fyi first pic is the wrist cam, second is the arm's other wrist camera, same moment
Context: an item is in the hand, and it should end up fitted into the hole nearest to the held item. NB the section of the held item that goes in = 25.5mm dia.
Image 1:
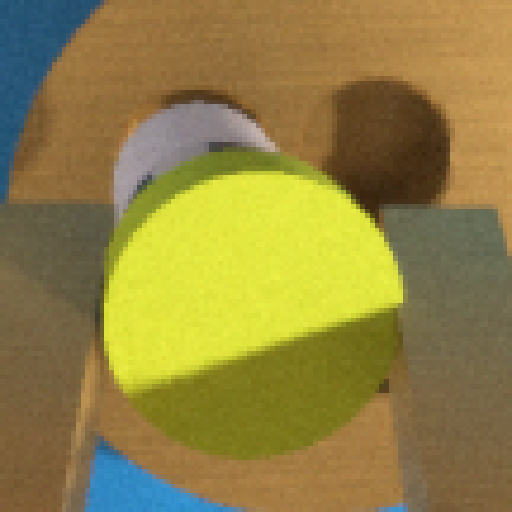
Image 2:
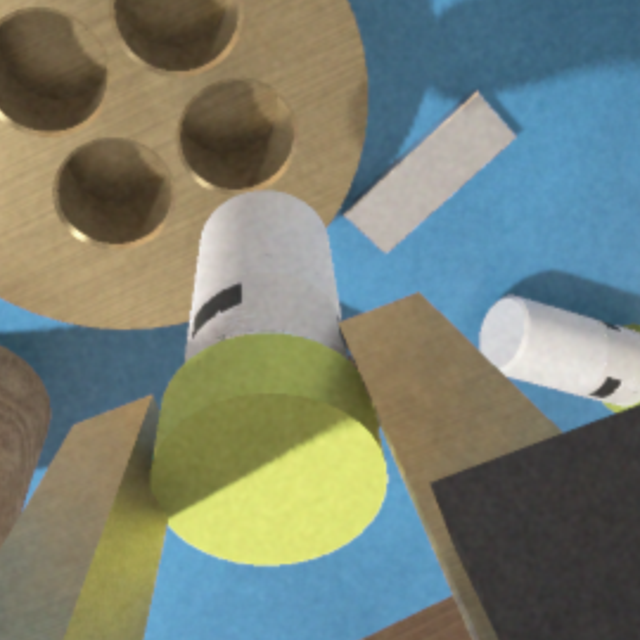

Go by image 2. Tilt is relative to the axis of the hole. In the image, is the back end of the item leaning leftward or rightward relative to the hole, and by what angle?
Leftward, 7.9°
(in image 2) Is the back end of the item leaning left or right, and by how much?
Left, 7.9°
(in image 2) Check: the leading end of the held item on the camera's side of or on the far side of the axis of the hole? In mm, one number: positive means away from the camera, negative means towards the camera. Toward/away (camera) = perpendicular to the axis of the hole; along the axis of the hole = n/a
6
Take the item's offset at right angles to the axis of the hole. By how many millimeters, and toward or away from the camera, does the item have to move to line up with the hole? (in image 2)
6 mm toward the camera.
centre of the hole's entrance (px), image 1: [196, 165]
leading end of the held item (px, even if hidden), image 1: [197, 186]
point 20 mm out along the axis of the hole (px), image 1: [191, 188]
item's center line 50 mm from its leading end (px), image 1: [240, 283]
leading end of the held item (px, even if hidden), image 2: [264, 246]
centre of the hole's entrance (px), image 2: [238, 138]
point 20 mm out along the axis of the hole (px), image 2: [247, 167]
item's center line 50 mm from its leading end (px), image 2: [267, 417]
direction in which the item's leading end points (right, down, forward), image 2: [0.00, -0.48, 0.88]
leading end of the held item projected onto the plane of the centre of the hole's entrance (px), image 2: [238, 162]
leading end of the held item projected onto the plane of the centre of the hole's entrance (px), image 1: [208, 134]
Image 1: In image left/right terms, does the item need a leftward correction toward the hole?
Yes
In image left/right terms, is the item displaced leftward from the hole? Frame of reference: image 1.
No
